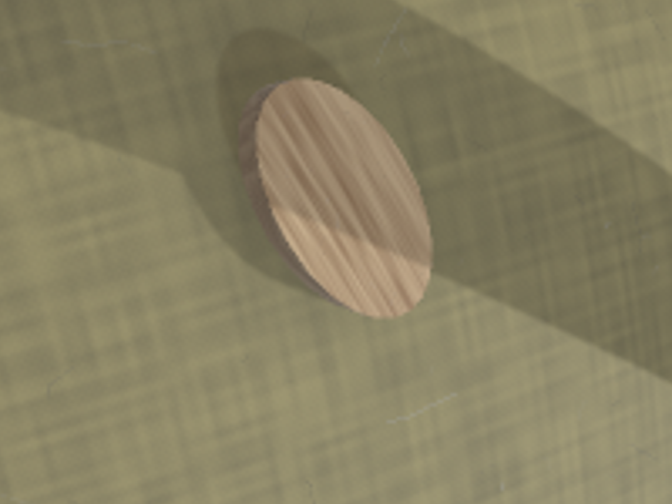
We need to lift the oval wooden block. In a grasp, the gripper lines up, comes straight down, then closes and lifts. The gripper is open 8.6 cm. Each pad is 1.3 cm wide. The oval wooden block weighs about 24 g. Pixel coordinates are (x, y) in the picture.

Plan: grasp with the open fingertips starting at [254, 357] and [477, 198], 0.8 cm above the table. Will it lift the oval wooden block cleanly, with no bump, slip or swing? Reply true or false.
true
